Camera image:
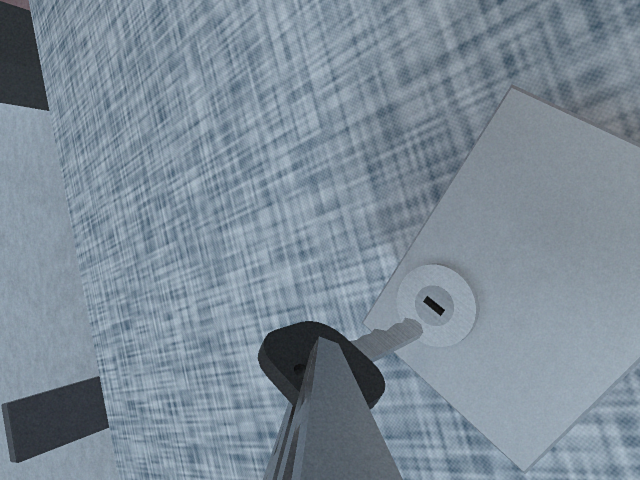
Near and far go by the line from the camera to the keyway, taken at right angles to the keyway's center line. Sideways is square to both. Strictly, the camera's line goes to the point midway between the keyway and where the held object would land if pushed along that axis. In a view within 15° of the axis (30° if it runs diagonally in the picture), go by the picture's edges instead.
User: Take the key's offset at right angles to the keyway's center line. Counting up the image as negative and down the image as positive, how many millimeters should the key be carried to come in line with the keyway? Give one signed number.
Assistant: -3.0 mm
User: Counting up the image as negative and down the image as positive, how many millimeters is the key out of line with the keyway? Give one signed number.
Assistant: +3.0 mm
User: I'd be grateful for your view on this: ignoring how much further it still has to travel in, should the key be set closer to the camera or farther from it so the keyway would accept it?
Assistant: farther
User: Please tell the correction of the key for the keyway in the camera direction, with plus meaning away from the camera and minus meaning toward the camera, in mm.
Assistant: +1.5 mm
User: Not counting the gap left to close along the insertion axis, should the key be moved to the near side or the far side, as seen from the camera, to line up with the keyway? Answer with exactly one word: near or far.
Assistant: far
